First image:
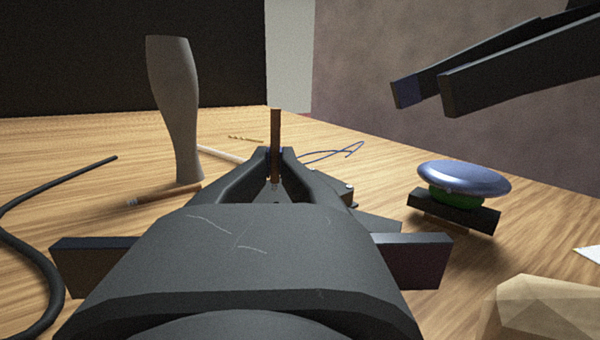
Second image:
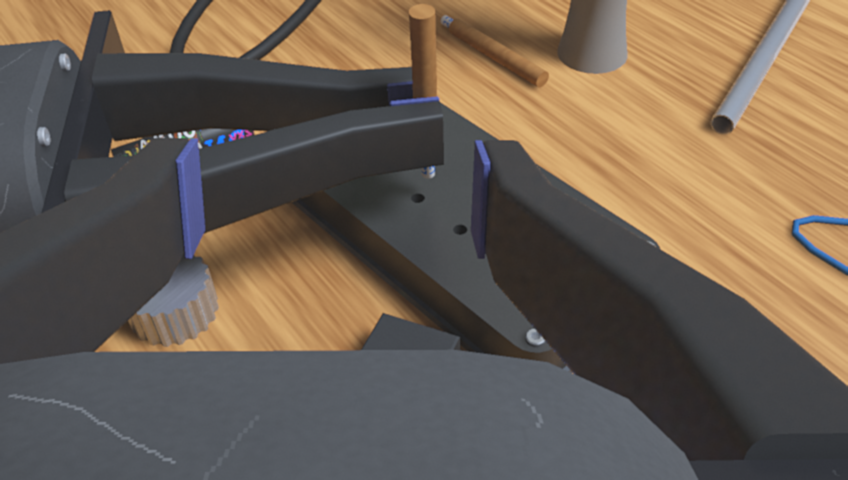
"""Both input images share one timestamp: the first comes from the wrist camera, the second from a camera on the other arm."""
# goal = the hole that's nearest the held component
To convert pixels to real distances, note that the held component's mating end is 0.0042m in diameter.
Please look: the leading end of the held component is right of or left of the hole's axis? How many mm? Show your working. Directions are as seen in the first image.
Tip at (274, 190), hole at (276, 203)
Gap along the axis ≈ 8.7 mm
Pushed straight in, it lands at (274, 200)
Its miss has a component of 1.4 px left
Scale that way ≈ 1.33 px/mm
Offset = 1.4 / 1.33 = 1.1 mm
Answer: left, 1.1 mm
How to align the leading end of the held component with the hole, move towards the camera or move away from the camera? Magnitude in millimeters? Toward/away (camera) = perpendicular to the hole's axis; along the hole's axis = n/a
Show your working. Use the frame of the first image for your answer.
The first image: tip at (274, 190), hole at (276, 203)
The second image: tip at (428, 174), hole at (417, 198)
Let g be the gap along the axis, d the offset away from the first image's camera, and s the offset to the right in the first image
s ≈ -1.1 mm
In the first image it looks 9.4 mm out along the axis: 0.87 g + 0.5 d = 9.4
In the second image it looks 3.6 mm across the axis (right is positive): 0.99 d + 0.13 s = 3.6
Solving: g = 8.6 mm, d = 3.8 mm
Answer: towards, 3.8 mm
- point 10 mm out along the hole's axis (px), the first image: (276, 191)
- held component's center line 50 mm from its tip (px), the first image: (275, 123)
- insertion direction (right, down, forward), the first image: [-0.02, 0.92, 0.39]
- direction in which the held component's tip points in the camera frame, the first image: [-0.05, 0.92, 0.39]
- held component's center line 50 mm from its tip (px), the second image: (423, 42)
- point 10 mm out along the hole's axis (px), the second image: (416, 175)
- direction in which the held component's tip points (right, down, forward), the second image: [0.03, 0.67, 0.74]
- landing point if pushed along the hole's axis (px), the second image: (428, 194)
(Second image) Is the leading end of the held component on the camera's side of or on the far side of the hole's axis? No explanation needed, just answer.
far side
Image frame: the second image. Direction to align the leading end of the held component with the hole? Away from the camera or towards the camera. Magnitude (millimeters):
towards, 1.6 mm
